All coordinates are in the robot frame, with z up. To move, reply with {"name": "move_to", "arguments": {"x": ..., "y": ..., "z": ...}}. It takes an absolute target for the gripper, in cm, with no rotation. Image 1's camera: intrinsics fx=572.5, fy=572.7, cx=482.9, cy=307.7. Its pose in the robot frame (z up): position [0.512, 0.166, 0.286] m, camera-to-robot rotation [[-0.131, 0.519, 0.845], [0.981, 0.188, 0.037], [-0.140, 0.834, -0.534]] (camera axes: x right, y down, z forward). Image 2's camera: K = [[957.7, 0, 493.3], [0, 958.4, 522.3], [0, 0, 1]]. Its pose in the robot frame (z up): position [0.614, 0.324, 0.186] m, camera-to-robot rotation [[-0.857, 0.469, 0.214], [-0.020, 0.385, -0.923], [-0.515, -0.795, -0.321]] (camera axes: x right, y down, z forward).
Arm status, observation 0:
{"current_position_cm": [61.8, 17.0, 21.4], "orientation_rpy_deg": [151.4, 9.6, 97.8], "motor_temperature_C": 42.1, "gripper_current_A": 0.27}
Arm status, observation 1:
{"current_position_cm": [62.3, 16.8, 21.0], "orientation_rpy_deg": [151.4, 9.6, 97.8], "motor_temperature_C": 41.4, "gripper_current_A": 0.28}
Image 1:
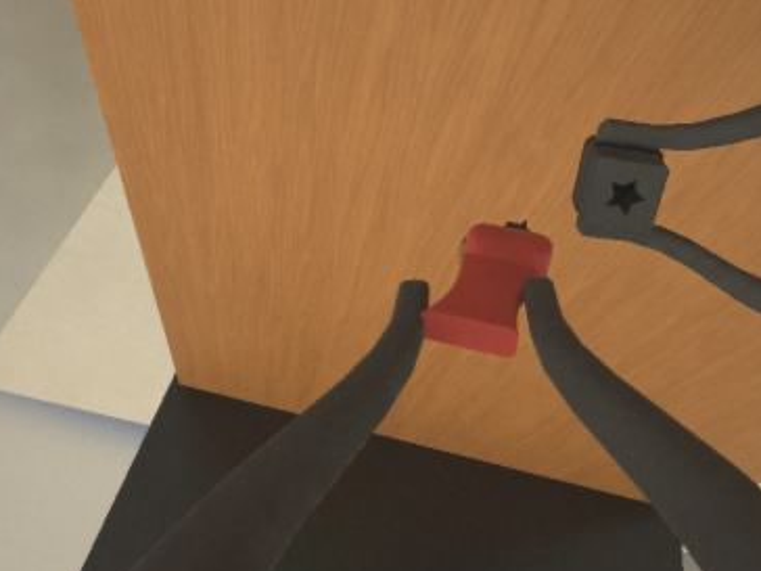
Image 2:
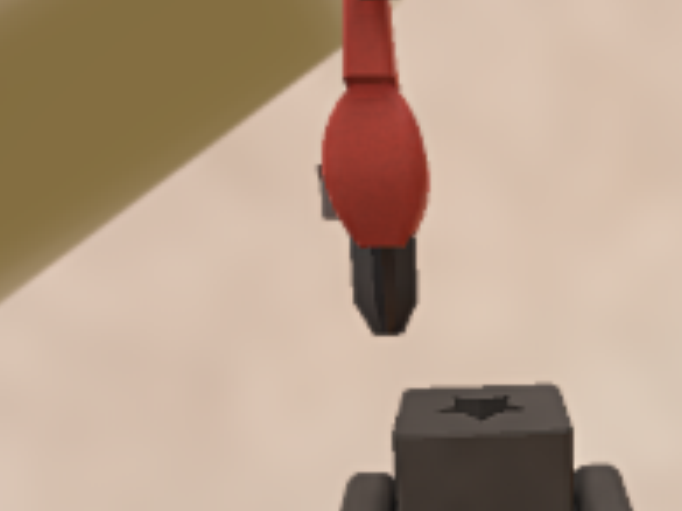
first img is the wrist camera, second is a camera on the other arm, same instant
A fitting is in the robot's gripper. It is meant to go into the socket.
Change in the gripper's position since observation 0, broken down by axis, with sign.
[0.5, -0.2, -0.4]

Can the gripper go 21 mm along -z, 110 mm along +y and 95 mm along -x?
{"name": "move_to", "arguments": {"x": 52.8, "y": 27.8, "z": 18.9}}
